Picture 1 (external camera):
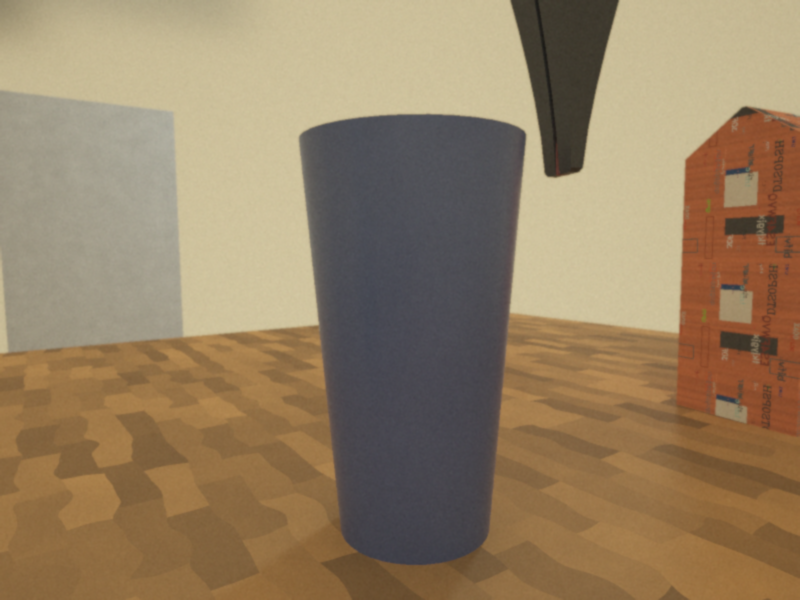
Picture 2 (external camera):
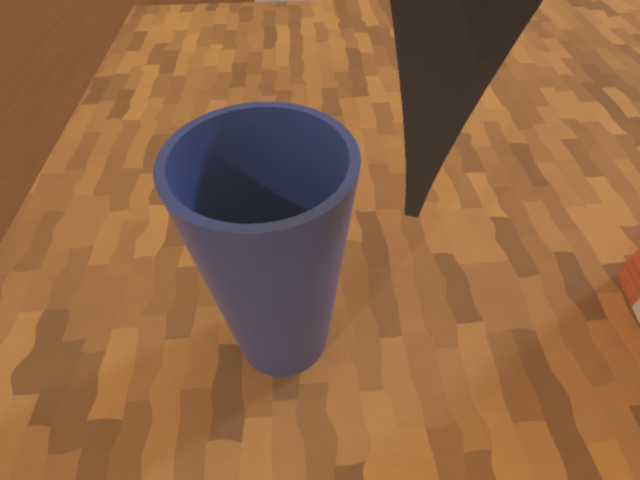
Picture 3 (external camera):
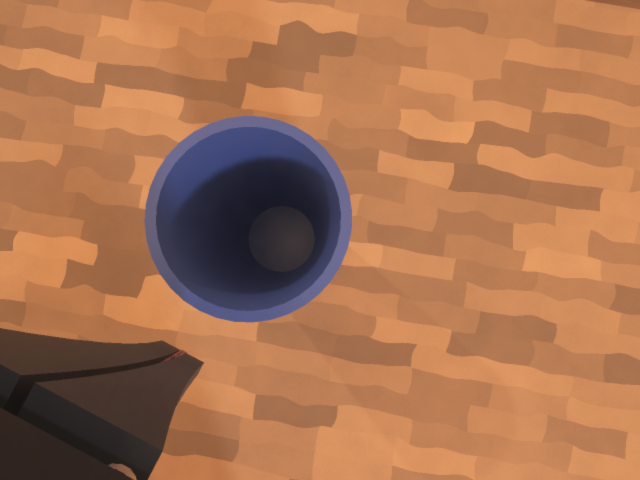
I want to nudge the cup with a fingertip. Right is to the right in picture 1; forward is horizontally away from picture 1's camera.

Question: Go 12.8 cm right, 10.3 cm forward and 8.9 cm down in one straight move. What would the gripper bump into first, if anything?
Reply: The carton
